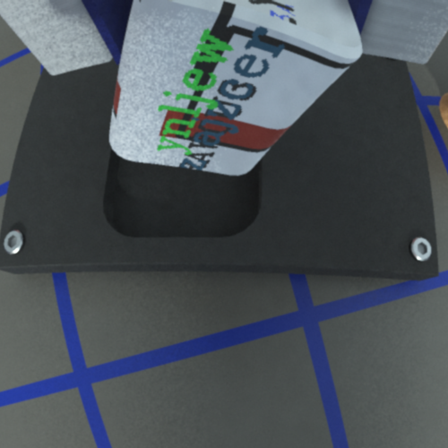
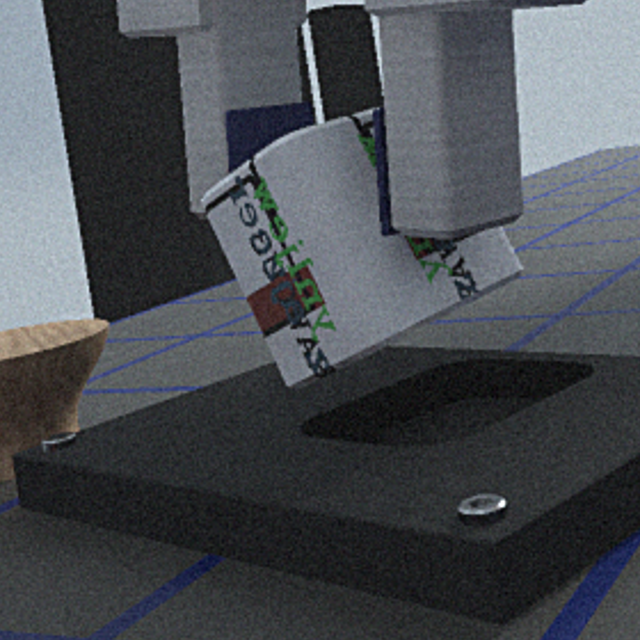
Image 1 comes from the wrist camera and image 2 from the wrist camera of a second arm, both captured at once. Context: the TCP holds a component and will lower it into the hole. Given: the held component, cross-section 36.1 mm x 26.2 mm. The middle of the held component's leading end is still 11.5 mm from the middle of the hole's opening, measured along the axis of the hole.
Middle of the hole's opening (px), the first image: [185, 143]
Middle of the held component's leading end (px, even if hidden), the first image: [189, 93]
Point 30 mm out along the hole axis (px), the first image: [166, 43]
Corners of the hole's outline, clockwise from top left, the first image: [127, 75], [263, 73], [261, 238], [98, 238]
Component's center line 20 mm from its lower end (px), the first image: [227, 15]
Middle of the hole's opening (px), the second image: [450, 397]
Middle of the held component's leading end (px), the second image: [411, 332]
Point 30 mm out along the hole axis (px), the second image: [420, 207]
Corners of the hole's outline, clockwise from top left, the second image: [276, 432], [458, 356], [614, 364], [438, 452]
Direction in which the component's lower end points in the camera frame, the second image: [0.44, 0.89, -0.13]
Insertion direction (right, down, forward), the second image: [0.15, 0.99, 0.03]
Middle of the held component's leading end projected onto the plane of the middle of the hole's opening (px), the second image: [422, 405]
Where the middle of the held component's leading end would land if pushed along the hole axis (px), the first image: [193, 125]
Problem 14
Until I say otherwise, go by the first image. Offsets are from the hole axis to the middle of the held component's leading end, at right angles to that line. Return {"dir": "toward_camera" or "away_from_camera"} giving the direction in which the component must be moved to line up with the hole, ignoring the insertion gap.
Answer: {"dir": "toward_camera"}
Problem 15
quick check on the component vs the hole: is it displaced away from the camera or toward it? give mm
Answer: away from the camera, 4.4 mm
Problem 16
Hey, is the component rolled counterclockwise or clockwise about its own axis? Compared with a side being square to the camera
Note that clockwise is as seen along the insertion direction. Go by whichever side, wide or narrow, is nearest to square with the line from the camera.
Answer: Counterclockwise
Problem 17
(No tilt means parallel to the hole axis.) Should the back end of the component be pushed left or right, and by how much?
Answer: Left, 20.2°
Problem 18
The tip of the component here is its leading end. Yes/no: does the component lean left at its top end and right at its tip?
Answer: no
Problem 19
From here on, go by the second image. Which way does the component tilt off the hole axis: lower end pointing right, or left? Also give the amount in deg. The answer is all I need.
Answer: Right, 17.4 degrees
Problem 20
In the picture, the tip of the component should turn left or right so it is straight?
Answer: left
